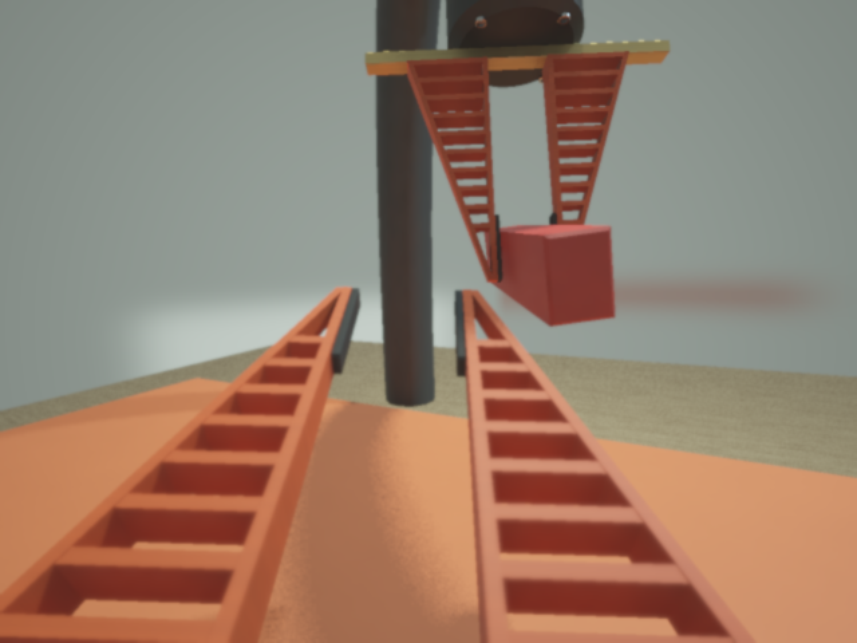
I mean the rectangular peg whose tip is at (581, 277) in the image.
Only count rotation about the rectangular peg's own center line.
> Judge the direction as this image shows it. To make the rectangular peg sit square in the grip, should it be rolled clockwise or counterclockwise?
clockwise
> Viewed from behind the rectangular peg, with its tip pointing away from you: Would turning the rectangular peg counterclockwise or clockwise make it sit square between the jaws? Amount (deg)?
counterclockwise, 6°
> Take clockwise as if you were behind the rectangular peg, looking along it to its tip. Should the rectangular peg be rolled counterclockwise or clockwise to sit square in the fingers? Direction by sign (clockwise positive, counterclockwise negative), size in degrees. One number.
-6
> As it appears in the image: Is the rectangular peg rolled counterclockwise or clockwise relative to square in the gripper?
counterclockwise
